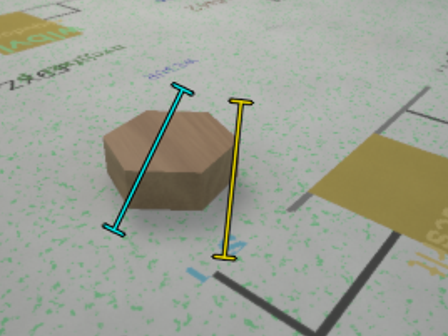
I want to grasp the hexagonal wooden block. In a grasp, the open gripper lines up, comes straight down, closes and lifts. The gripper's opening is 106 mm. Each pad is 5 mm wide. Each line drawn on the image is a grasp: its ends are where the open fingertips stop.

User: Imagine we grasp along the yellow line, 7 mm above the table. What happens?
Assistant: It slips out as the fingers close.
